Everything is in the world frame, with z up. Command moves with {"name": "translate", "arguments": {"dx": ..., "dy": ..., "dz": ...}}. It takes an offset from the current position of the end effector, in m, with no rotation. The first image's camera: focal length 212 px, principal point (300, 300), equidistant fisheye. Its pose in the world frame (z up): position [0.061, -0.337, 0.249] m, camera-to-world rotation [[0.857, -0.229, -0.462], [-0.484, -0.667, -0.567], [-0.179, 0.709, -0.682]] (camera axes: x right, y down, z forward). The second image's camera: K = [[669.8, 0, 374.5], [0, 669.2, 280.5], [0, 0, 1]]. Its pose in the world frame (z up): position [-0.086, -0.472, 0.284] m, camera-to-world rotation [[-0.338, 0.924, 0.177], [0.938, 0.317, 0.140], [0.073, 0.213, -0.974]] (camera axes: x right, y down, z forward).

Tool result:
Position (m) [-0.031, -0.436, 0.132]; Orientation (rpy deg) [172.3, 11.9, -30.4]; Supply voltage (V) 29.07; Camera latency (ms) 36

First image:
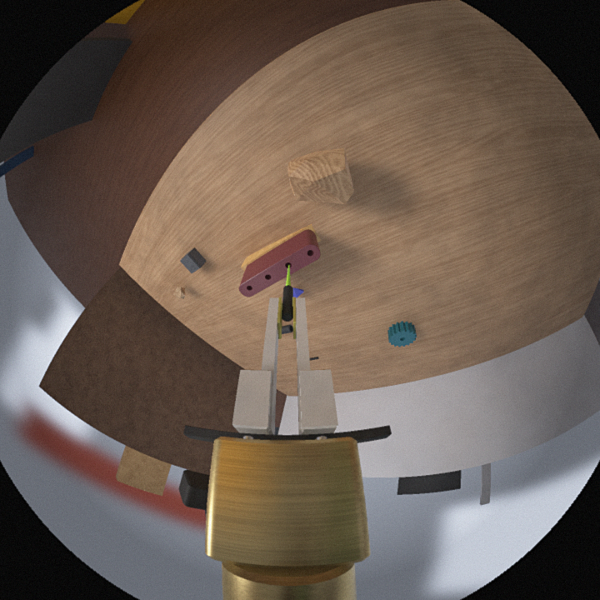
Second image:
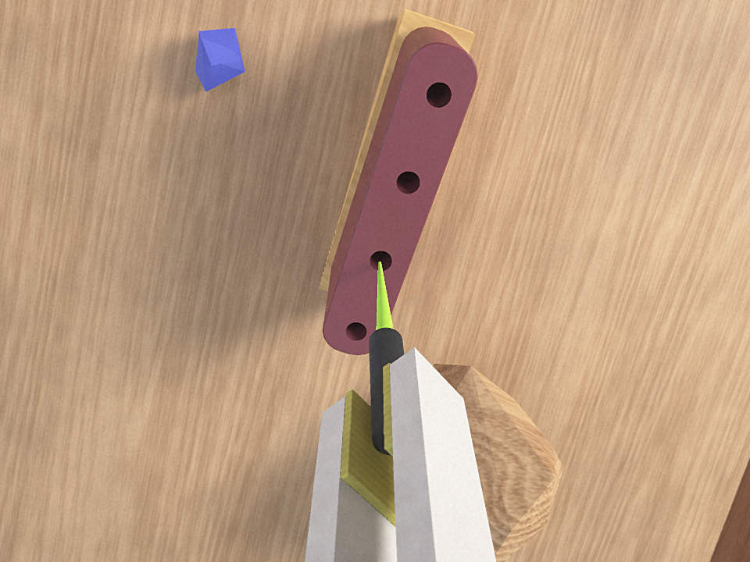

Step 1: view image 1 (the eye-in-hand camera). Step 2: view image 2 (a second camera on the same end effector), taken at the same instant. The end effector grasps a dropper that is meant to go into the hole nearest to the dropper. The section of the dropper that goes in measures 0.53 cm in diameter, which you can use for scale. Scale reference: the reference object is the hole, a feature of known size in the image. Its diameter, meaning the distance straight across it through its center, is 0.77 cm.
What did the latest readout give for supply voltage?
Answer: 29.07 V
